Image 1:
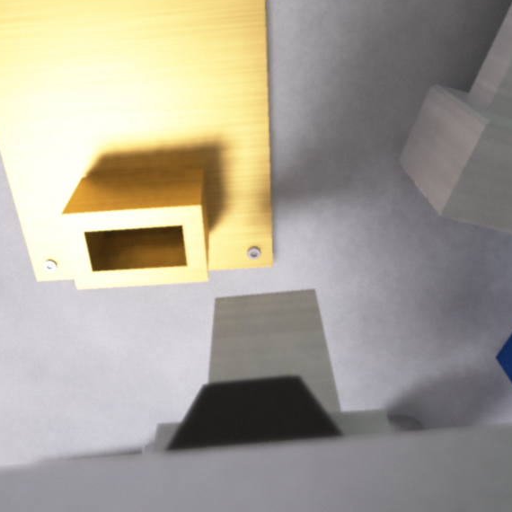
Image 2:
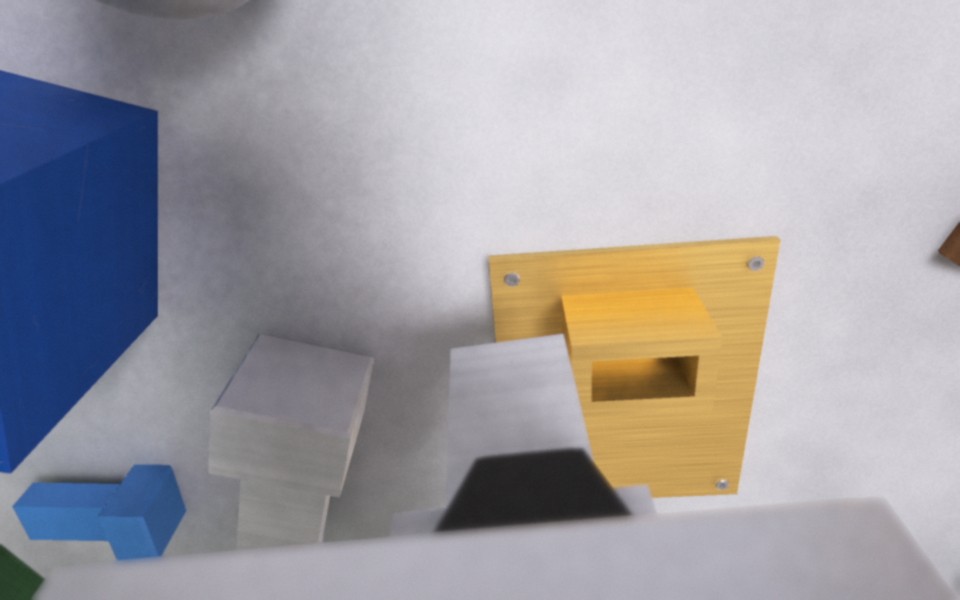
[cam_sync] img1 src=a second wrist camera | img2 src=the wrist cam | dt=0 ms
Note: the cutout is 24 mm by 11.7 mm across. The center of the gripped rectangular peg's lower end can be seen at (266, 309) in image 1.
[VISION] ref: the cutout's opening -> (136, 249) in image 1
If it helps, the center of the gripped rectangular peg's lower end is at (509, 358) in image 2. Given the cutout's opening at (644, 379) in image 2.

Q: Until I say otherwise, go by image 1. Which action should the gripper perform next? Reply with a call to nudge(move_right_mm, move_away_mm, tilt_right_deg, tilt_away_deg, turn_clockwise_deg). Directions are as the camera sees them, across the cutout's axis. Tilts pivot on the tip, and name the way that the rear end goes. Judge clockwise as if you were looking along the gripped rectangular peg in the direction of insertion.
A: nudge(-31.9, -9.7, 2, 2, 4)
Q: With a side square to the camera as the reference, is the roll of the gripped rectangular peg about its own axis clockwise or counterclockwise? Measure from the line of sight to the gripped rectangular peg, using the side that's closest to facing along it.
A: counterclockwise
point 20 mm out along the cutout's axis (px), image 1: (123, 297)
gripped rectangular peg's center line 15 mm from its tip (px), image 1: (269, 349)
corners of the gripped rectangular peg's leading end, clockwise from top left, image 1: (220, 298), (309, 290), (311, 320), (225, 327)
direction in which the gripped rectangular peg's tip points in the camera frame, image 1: [0.06, -0.46, 0.89]
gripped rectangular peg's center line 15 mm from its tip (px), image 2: (514, 406)
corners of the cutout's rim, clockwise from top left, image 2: (591, 361), (699, 355), (694, 396), (591, 401)
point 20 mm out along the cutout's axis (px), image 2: (665, 439)
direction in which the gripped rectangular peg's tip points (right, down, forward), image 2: [-0.02, -0.52, 0.85]
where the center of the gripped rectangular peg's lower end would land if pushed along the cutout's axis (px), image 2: (508, 336)
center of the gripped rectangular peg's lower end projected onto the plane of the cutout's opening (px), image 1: (264, 289)
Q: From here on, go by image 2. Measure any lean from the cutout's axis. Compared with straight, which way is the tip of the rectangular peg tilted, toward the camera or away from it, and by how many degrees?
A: Toward the camera, 3°
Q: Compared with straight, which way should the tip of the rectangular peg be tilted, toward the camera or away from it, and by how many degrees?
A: Away from the camera, 3°
